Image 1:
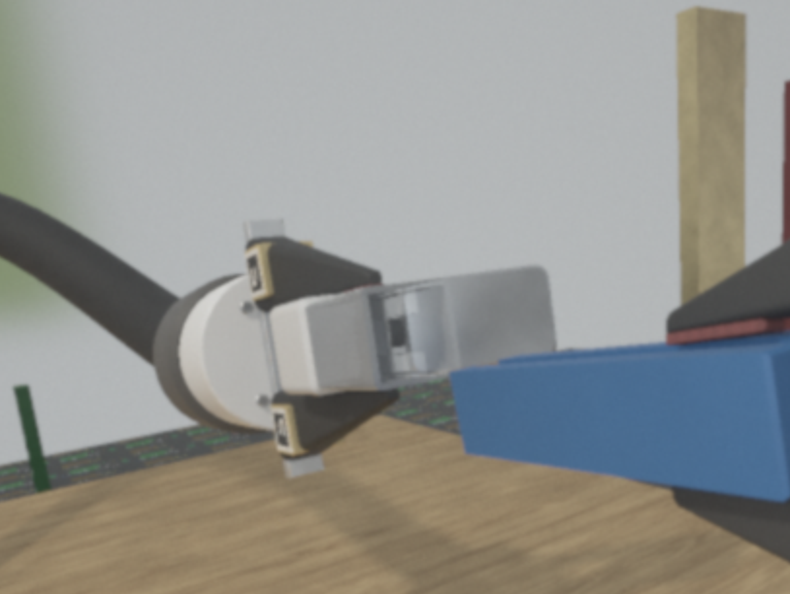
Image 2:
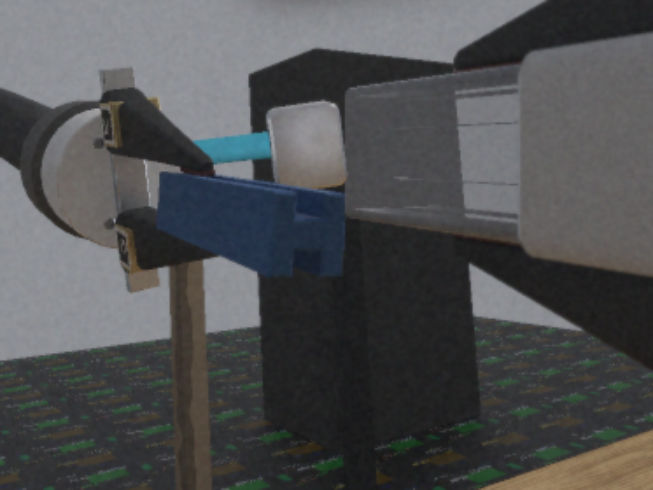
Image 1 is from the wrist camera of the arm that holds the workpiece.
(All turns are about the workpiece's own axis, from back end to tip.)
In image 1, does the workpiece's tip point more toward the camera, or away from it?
Away
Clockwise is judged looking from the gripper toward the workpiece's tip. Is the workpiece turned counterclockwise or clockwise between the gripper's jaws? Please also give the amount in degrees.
12 deg counterclockwise
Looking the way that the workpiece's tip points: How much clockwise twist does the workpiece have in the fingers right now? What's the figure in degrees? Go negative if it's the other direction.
-12
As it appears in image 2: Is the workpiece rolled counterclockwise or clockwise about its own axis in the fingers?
Clockwise
